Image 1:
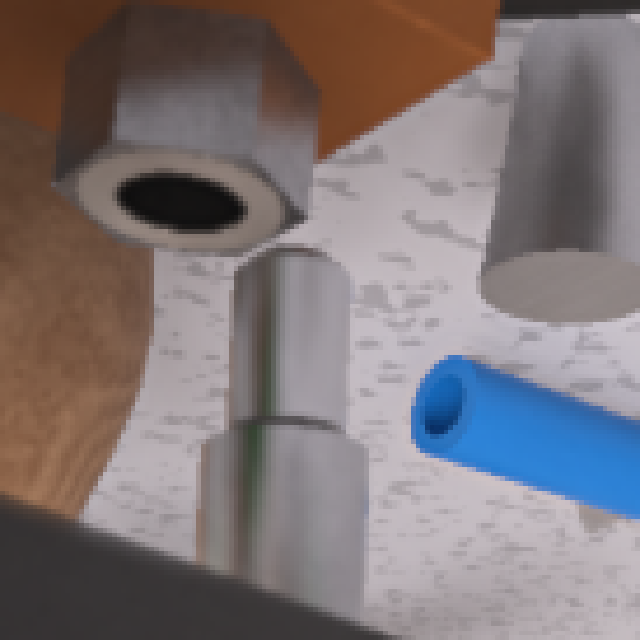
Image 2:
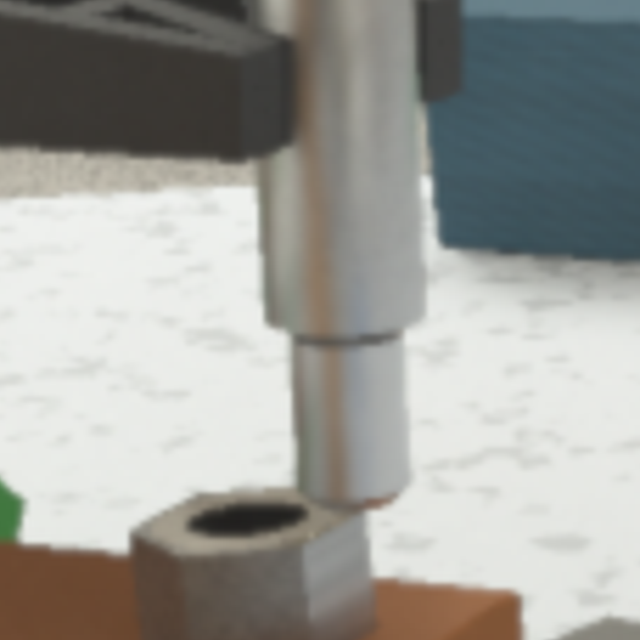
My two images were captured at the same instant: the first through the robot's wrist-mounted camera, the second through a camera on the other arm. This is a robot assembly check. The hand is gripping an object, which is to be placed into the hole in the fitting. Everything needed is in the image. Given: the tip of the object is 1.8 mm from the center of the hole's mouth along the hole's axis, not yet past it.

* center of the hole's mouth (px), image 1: (181, 203)
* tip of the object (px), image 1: (293, 263)
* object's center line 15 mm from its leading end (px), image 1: (284, 466)
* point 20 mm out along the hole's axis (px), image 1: (150, 484)
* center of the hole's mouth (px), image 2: (247, 519)
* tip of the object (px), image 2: (354, 501)
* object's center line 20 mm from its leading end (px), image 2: (341, 236)
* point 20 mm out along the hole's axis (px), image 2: (217, 260)
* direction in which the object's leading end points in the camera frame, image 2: [0.00, 0.96, 0.29]
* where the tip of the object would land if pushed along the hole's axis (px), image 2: (357, 524)
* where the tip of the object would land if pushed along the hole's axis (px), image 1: (295, 240)
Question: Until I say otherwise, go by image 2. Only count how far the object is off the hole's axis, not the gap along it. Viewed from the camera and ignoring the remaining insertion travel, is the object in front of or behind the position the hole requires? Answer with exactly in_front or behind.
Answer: in_front
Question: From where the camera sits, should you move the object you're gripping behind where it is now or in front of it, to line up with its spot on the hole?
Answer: Behind
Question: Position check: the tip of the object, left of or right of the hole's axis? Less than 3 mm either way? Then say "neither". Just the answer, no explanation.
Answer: right
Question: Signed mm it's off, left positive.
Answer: -8.1 mm
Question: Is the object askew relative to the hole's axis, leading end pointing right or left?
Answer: left
